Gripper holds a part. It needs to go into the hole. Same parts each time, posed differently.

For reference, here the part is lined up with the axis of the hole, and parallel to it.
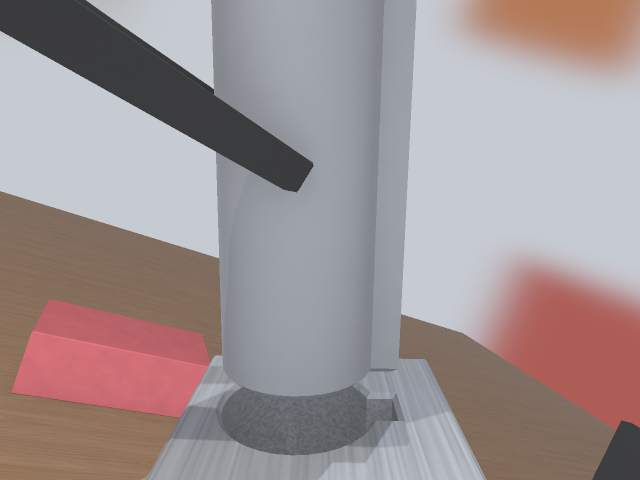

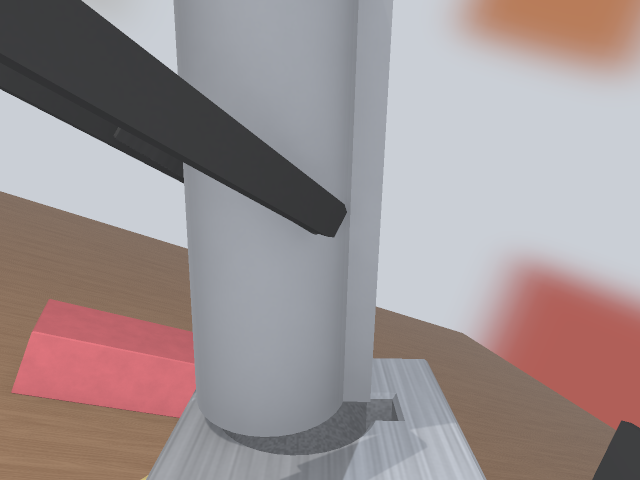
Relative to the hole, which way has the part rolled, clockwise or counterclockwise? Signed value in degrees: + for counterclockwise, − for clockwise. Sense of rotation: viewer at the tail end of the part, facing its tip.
0
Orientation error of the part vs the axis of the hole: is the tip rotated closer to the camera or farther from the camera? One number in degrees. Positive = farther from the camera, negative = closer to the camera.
4
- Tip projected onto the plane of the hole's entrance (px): [272, 404]
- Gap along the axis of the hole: 2.6 mm

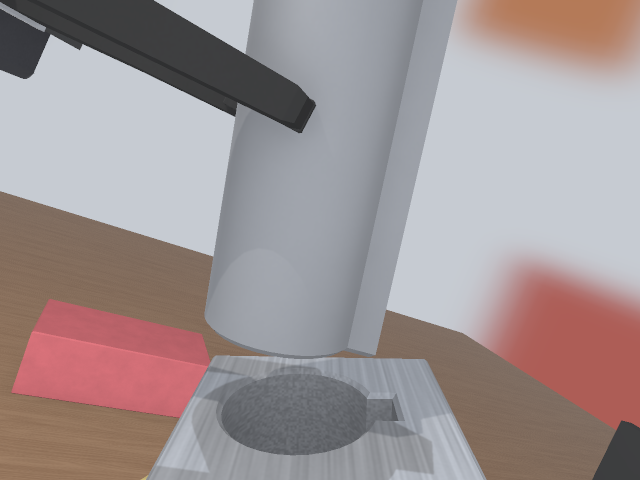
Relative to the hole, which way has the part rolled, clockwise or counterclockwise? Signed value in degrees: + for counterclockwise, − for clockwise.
-11
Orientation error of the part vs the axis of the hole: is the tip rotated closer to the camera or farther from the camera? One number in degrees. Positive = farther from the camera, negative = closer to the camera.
0
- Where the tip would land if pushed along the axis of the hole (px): [279, 403]
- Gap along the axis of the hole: 16.8 mm

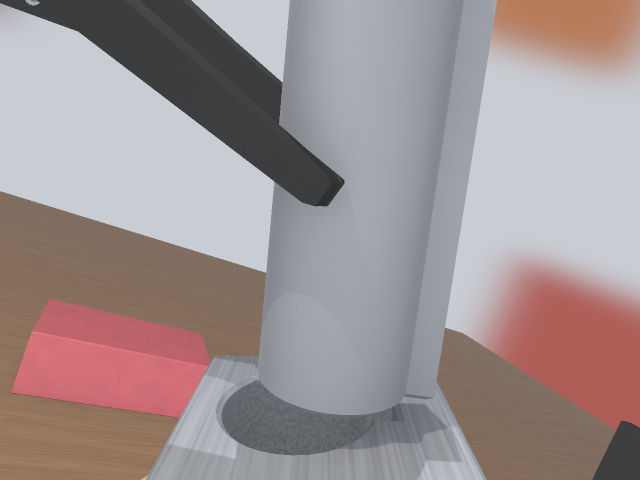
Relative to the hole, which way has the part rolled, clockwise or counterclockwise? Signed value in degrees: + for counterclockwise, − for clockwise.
-4
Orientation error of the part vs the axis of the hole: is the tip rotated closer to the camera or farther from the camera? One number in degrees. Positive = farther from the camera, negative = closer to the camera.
-1
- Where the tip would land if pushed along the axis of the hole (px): [330, 407]
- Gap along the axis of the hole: 6.0 mm

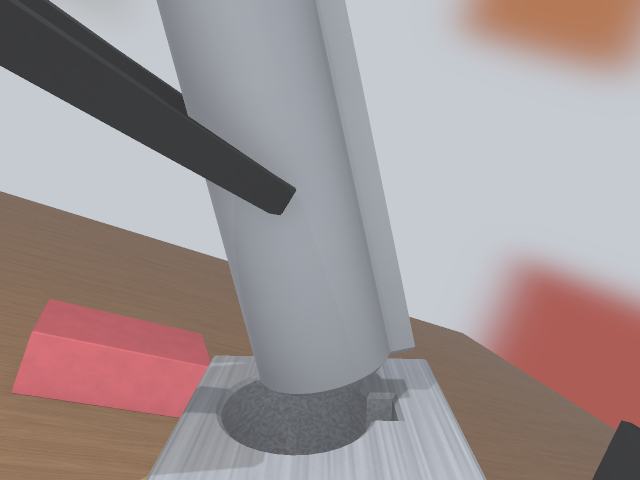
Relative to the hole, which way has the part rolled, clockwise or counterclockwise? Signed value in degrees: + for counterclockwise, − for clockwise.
0
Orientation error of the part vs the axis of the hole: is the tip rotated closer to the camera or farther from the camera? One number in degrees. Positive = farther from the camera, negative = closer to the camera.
-1
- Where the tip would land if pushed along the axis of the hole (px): [325, 383]
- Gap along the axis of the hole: 5.2 mm

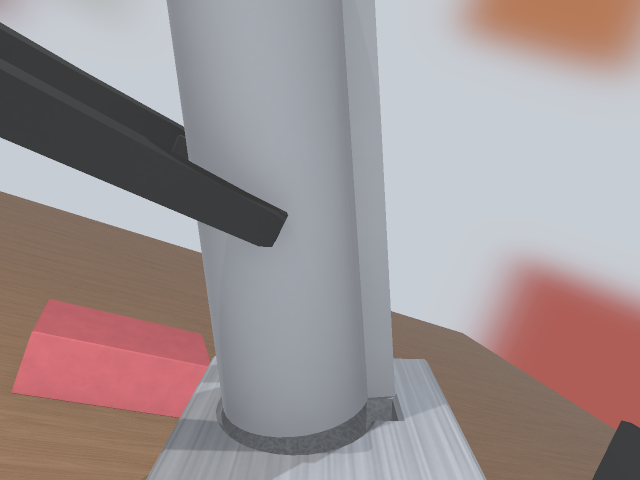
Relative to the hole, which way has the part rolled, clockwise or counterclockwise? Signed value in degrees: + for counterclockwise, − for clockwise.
0
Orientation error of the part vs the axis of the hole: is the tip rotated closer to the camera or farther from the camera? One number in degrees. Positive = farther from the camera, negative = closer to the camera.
1
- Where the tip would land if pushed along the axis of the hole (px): [296, 404]
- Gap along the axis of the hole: 1.5 mm

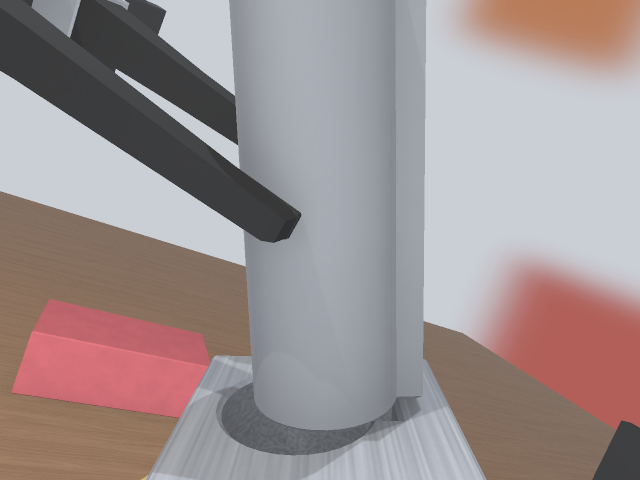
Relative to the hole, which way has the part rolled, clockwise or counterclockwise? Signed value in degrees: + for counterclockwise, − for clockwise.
1
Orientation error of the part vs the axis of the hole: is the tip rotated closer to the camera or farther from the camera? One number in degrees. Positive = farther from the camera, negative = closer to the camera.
-1
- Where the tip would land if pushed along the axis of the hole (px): [325, 398]
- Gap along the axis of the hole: 0.8 mm

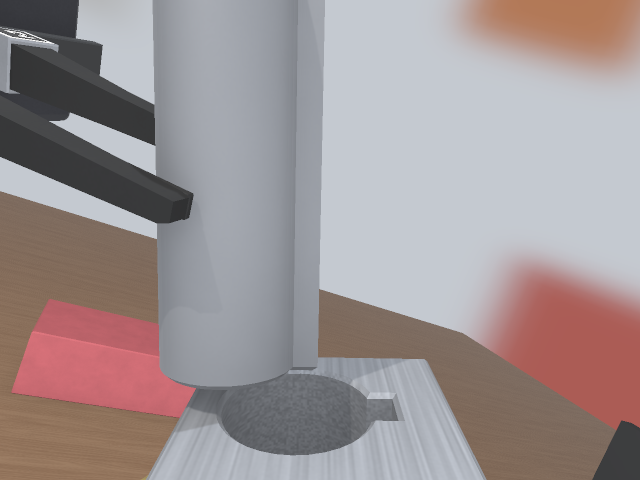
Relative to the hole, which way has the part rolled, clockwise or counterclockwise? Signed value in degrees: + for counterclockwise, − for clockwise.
1
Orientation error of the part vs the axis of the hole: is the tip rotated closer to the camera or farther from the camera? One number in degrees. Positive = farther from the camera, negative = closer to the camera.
-5
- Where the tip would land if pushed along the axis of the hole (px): [230, 381]
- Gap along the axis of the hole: 4.3 mm
